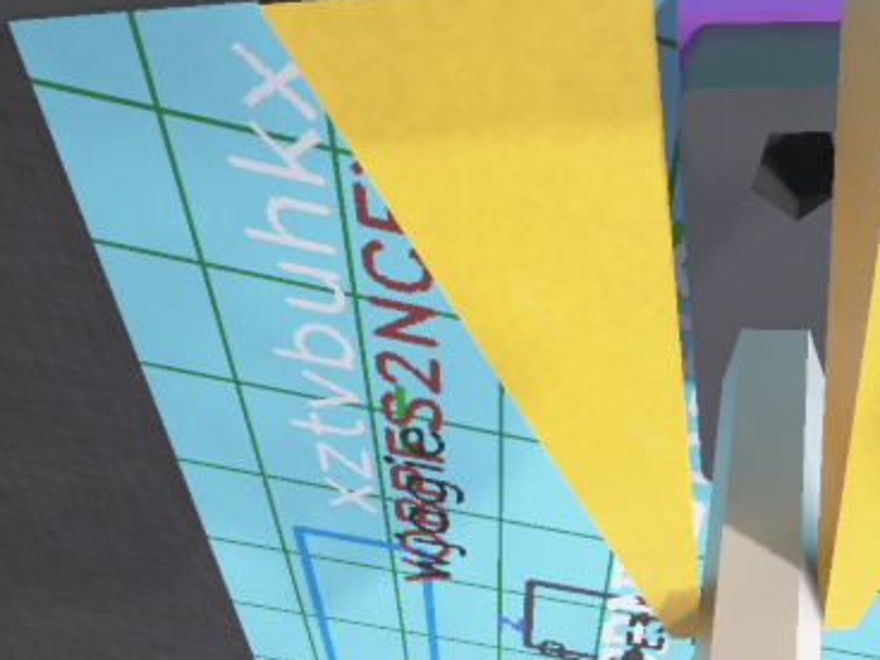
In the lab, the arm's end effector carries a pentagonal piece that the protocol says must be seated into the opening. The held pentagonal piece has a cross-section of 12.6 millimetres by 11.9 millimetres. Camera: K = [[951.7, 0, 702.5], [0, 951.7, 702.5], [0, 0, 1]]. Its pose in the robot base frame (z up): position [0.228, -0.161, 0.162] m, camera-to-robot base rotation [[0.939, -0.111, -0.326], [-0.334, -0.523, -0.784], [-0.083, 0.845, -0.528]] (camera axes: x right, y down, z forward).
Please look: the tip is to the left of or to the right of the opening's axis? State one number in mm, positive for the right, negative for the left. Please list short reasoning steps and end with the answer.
Tip at (774, 367), opening at (798, 174)
Gap along the axis ≈ 36.3 mm
Pushed straight in, it lands at (785, 198)
Its miss has a component of 11.4 px to the left
Scale that way ≈ 7.2 px/mm
Offset = 11.4 / 7.2 = 1.6 mm
=> -1.6

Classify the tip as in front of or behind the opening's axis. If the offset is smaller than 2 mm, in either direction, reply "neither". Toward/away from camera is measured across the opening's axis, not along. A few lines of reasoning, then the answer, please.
Tip at (774, 367), opening at (798, 174)
Gap along the axis ≈ 36.3 mm
Pushed straight in, it lands at (785, 198)
Its miss has a component of 24.3 px away from the viewer
Scale that way ≈ 7.13 px/mm
Offset = 24.3 / 7.13 = 3.4 mm
=> Behind

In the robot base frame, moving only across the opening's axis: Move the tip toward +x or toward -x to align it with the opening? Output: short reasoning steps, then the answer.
Move to the right ≈ 1.6 mm, along [0.95, -0.32, 0.00]
Move away from the viewer ≈ -3.4 mm, along [-0.32, -0.95, 0.00]
x: 1.6 × 0.95 + -3.4 × -0.32 = 2.6 mm
=> +x

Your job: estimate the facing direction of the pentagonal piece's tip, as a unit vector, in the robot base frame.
[0.00, 0.00, -1.00]

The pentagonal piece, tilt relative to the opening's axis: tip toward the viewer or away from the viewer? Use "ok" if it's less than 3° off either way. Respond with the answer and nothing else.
ok

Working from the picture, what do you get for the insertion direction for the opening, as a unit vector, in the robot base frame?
[0.00, 0.00, -1.00]

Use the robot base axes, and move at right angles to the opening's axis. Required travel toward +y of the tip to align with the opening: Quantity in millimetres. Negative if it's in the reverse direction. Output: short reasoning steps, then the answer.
Move to the right ≈ 1.6 mm, along [0.95, -0.32, 0.00]
Move away from the viewer ≈ -3.4 mm, along [-0.32, -0.95, 0.00]
y: 1.6 × -0.32 + -3.4 × -0.95 = 2.7 mm
=> 2.7
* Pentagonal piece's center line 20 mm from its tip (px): (766, 488)
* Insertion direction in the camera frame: [0.08, -0.84, 0.53]
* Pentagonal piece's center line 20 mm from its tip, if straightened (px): (766, 488)
